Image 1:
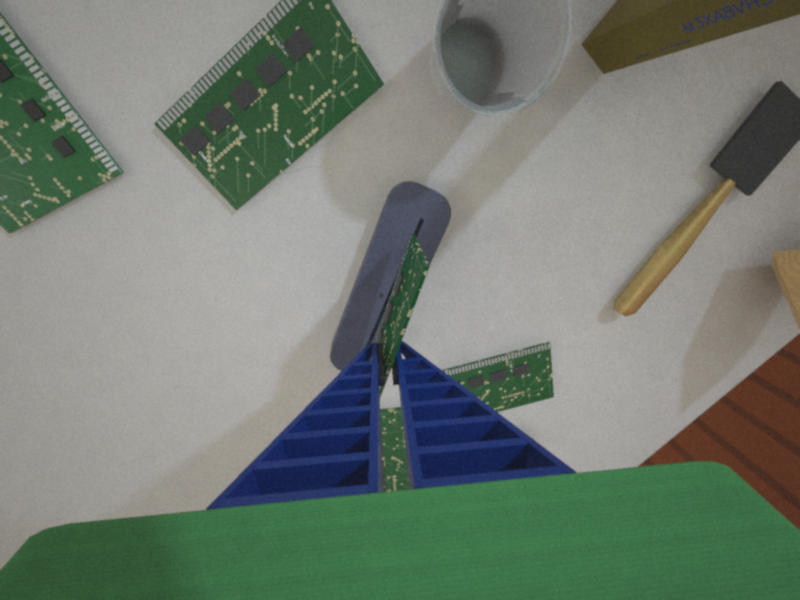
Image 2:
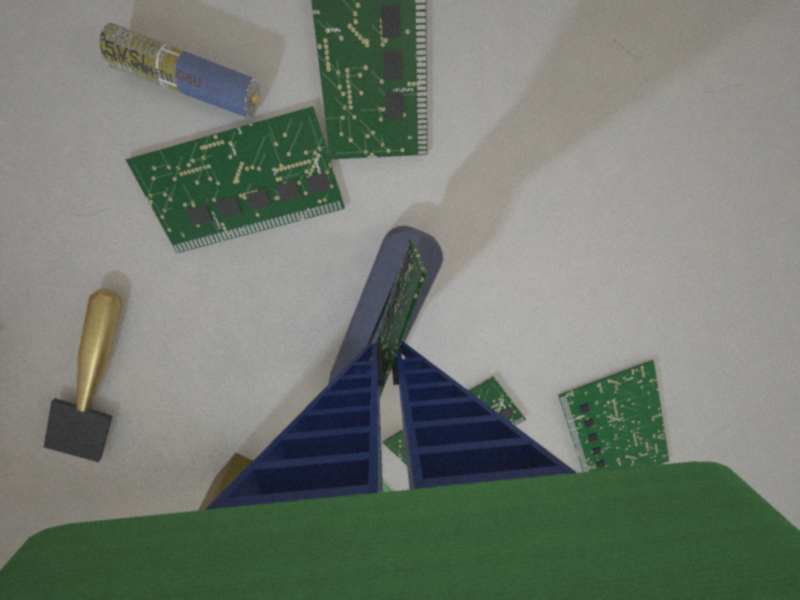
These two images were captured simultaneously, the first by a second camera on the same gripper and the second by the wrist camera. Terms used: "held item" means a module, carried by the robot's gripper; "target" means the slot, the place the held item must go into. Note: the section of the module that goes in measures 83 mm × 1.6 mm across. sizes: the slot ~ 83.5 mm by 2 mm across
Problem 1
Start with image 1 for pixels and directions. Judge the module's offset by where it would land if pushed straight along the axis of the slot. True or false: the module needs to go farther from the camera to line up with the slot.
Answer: False
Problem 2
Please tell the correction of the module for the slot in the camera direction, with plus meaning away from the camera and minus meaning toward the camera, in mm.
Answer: -5.3 mm
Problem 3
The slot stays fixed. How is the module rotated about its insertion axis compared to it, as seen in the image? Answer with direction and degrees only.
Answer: counterclockwise 4 degrees
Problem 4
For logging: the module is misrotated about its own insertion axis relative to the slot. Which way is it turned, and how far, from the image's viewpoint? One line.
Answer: counterclockwise 4 degrees
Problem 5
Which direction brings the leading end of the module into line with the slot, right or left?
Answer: Right
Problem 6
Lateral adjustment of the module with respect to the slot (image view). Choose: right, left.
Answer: Right
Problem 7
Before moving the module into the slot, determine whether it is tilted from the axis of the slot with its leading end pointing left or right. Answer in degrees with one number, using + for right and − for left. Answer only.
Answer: 1
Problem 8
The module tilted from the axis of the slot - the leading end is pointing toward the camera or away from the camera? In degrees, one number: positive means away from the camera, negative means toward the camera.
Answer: 0
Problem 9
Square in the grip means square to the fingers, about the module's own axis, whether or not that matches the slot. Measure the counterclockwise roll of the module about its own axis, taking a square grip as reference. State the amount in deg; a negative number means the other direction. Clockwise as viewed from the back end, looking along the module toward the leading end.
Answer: -21
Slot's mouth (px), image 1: (388, 297)
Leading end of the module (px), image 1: (384, 316)
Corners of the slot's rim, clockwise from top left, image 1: (419, 221), (423, 222), (362, 362), (359, 361)
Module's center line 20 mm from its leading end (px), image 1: (386, 337)
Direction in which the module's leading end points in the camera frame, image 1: [-0.08, -0.41, 0.91]
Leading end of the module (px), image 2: (383, 320)
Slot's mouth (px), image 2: (378, 322)
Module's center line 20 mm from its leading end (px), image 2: (384, 342)
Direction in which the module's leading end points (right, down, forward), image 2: [-0.08, -0.41, 0.91]
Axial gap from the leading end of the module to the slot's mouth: 9.0 mm
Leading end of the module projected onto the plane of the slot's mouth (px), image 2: (383, 312)
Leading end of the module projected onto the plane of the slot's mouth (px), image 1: (383, 308)
